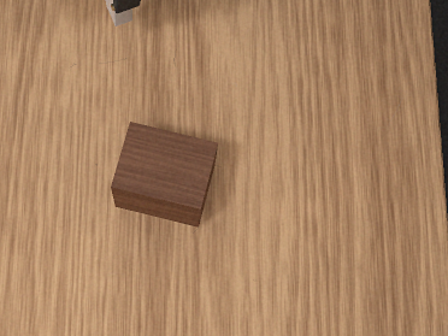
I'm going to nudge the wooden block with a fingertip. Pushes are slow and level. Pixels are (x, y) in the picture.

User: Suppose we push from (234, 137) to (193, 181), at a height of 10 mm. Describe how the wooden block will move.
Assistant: It slides, and turns clockwise by about 25° (seen from above).
